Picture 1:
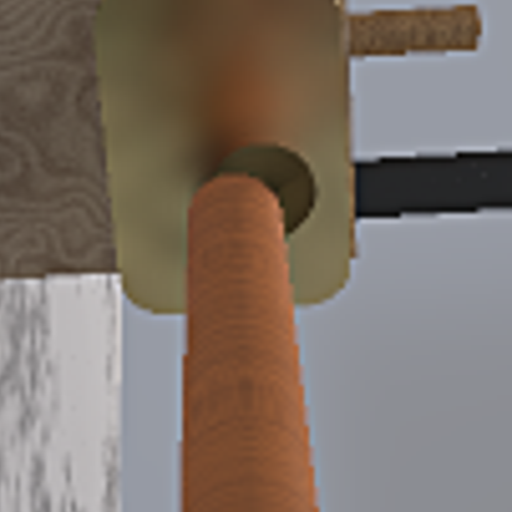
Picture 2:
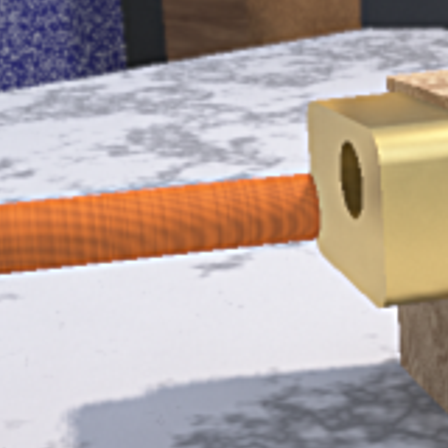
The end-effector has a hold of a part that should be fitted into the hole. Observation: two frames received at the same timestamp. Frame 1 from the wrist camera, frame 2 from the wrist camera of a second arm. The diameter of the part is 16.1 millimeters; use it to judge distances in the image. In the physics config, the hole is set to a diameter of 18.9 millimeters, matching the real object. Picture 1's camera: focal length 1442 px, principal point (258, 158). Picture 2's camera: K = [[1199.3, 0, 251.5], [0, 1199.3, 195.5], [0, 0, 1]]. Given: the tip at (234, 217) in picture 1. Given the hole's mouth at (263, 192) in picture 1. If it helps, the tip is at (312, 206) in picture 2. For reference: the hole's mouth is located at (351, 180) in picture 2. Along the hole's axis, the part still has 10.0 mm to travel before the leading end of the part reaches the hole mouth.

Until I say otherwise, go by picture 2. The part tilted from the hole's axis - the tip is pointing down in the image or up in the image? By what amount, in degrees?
1 degree down
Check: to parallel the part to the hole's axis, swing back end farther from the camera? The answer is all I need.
no
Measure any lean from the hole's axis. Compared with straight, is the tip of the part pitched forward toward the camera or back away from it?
The tip is pitched forward toward the camera.
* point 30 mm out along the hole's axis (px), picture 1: (268, 269)
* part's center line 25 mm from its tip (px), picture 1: (237, 281)
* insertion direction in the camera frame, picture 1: [-0.03, -0.38, 0.92]
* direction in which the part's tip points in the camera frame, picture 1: [-0.03, -0.36, 0.93]
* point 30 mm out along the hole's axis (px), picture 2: (228, 194)
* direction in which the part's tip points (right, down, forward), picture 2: [0.98, -0.10, 0.16]
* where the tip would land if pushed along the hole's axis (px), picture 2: (352, 201)
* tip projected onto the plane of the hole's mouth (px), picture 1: (233, 194)
